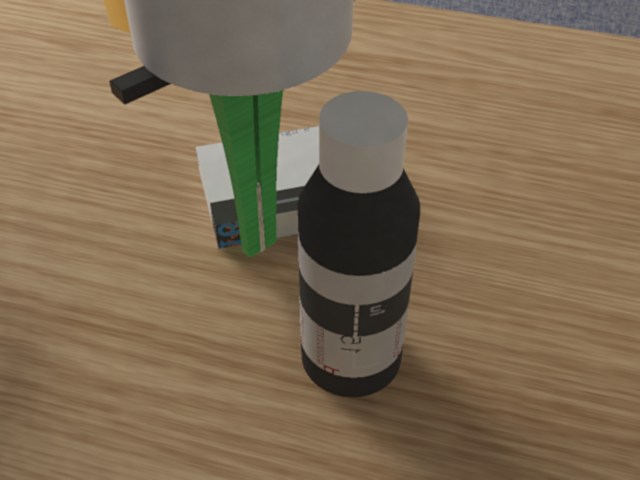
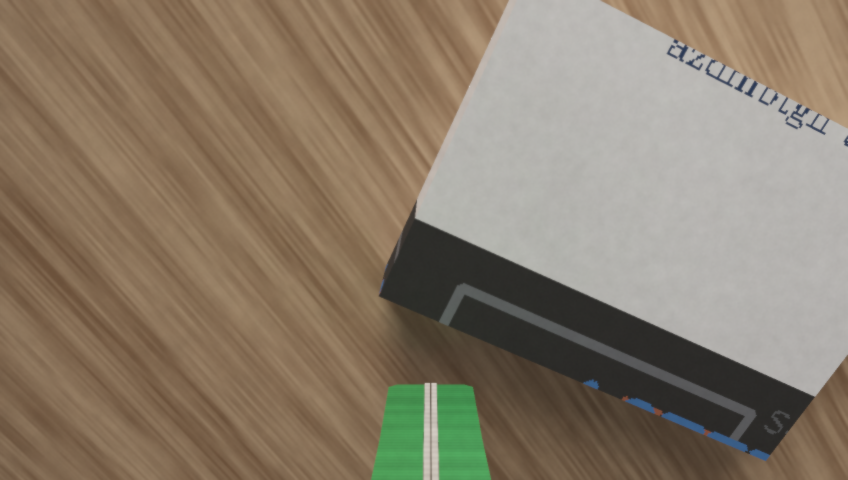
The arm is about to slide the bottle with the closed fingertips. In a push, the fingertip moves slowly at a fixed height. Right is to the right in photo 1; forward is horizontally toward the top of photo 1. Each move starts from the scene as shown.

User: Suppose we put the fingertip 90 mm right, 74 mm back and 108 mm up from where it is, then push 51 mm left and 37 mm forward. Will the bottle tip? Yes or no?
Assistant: Yes

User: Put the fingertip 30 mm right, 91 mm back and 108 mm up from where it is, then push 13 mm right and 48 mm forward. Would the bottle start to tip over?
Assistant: Yes

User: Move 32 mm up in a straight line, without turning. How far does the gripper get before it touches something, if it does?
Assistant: All the way

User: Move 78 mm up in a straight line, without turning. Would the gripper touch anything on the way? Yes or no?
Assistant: No
